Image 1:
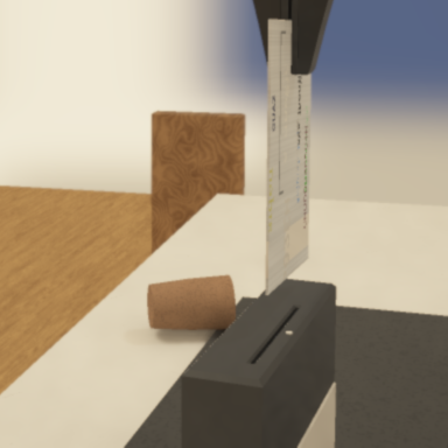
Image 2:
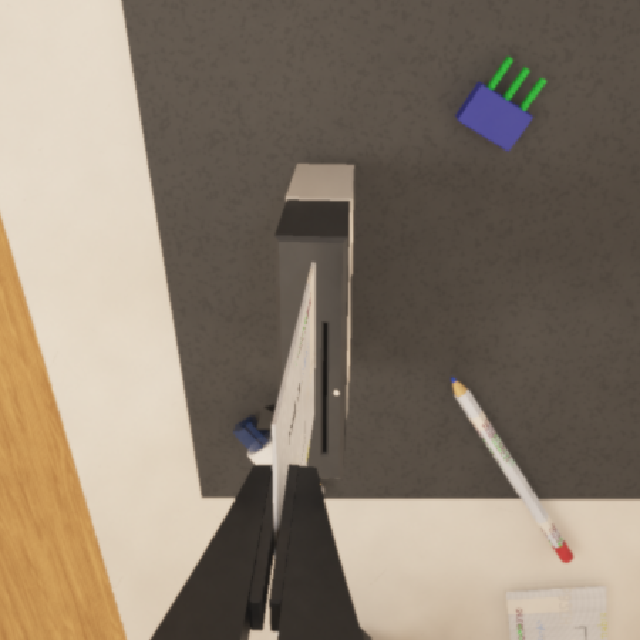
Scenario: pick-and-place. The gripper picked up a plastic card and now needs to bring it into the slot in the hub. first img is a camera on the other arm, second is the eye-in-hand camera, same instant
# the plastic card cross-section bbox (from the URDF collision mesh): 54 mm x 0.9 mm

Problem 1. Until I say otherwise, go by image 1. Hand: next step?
Swing the plastic card's rear end 3° to the near side, pivoting on its tip. Move the plastic card 3.7 mm left and 26.7 mm to the near side. Then slide it straight in.
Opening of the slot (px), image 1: [276, 331]
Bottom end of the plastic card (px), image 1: [288, 275]
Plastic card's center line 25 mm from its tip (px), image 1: [289, 202]
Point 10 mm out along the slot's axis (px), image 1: [276, 300]
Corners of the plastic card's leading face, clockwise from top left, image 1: [266, 294], [305, 259], [307, 260], [269, 294]
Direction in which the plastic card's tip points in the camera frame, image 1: [-0.01, 1.00, 0.07]
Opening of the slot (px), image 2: [324, 391]
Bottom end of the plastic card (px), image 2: [313, 339]
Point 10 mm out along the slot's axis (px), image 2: [323, 409]
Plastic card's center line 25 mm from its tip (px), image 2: [305, 380]
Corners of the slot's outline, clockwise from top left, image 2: [323, 326], [327, 326], [326, 452], [322, 452]
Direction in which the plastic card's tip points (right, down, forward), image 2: [0.09, -0.33, 0.94]
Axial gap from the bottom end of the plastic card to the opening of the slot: 10.2 mm
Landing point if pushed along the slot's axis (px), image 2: [315, 324]
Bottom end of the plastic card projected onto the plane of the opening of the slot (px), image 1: [287, 304]
